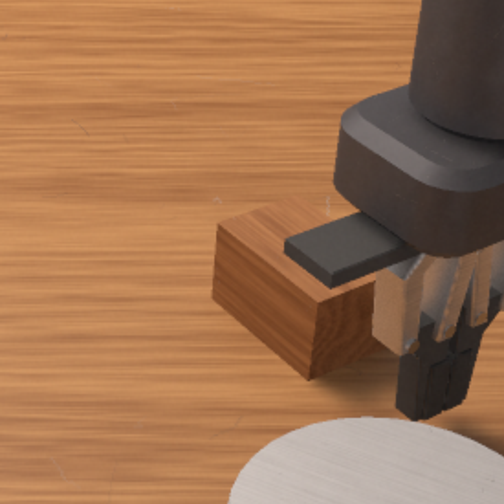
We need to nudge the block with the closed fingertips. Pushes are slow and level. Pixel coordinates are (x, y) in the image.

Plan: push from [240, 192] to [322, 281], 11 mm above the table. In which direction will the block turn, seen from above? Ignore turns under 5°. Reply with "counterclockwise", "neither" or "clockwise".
clockwise
